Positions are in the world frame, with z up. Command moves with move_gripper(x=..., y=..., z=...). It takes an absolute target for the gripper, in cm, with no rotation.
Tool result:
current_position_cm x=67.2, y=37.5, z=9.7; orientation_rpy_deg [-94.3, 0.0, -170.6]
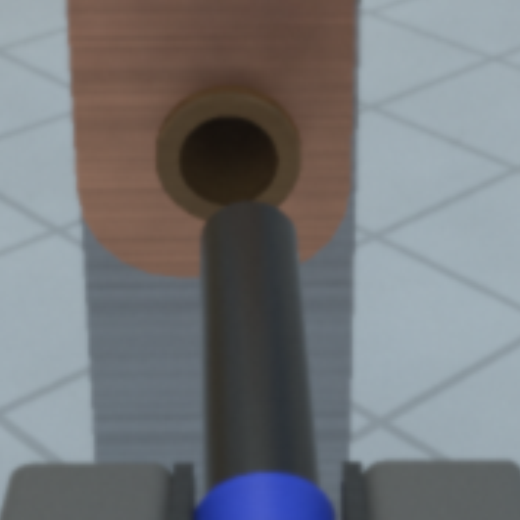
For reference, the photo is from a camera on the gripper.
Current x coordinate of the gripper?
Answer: 67.2
